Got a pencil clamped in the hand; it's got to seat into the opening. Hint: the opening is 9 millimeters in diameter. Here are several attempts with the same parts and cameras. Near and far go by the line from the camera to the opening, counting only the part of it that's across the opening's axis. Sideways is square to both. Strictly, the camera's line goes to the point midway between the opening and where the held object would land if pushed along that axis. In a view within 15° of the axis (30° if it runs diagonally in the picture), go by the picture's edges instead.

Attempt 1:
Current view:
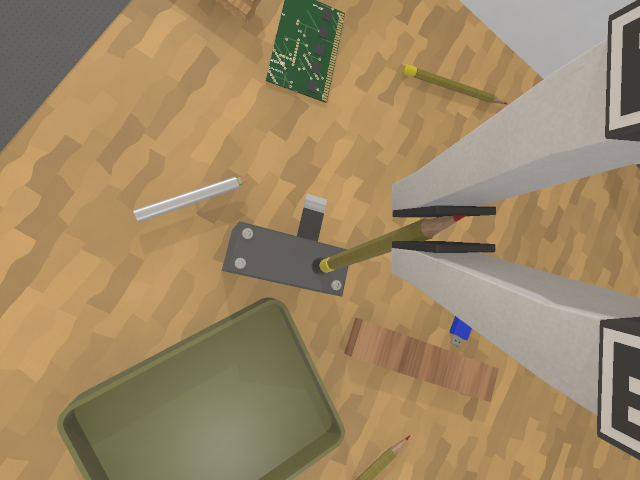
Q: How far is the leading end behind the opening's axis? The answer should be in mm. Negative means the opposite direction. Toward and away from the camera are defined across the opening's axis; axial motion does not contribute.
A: 1.7

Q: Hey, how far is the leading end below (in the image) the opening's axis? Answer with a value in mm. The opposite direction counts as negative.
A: -0.1
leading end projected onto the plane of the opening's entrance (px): [323, 266]
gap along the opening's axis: 2.8 mm

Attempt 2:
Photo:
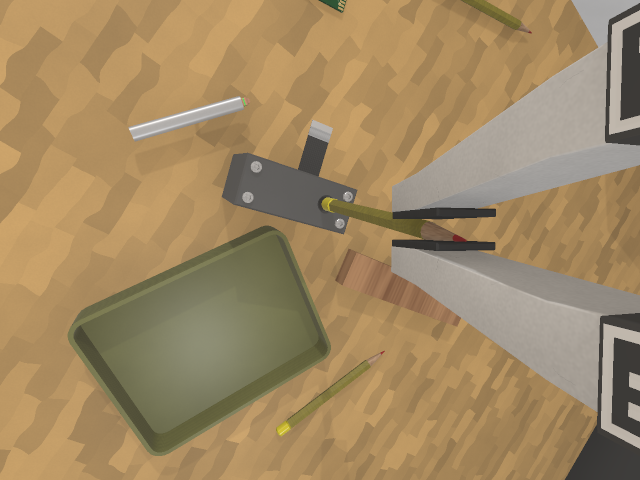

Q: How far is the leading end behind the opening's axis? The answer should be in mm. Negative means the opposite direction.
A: -0.2

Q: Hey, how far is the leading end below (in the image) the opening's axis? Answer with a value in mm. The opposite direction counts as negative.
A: -0.3
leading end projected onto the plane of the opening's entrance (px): [325, 203]
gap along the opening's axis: 1.5 mm

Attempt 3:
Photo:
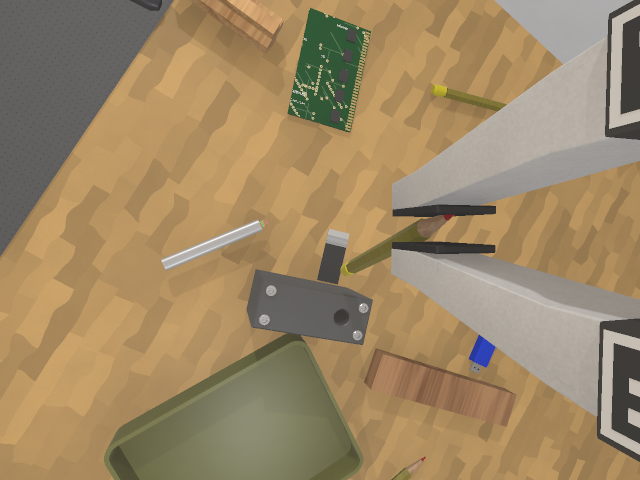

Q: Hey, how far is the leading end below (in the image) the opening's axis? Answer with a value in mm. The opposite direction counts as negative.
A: -24.3
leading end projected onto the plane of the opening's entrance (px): [344, 269]
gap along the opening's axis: 2.3 mm

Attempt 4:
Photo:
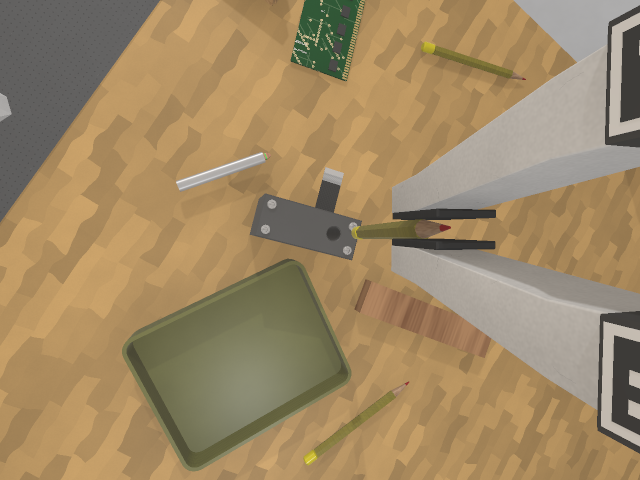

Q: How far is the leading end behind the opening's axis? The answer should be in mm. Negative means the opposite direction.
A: 5.3

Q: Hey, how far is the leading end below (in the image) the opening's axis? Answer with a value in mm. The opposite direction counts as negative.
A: -1.2
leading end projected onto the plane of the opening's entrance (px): [341, 232]
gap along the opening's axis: 27.8 mm

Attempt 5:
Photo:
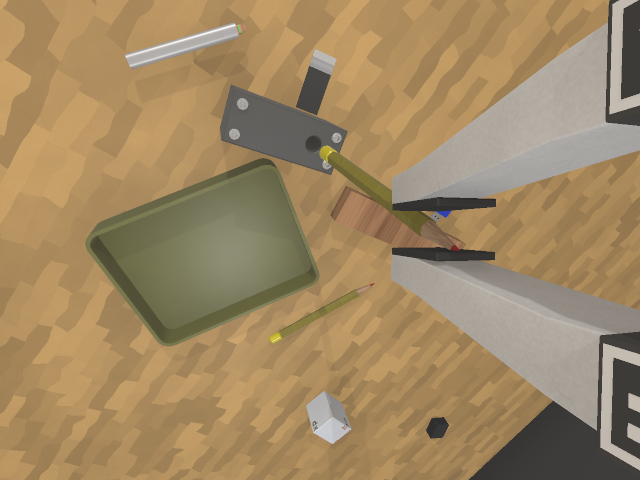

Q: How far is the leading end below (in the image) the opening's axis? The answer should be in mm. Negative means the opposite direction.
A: 0.5

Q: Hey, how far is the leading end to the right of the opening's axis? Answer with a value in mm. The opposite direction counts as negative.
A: 1.6
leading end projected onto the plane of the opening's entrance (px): [316, 145]
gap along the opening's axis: 18.0 mm
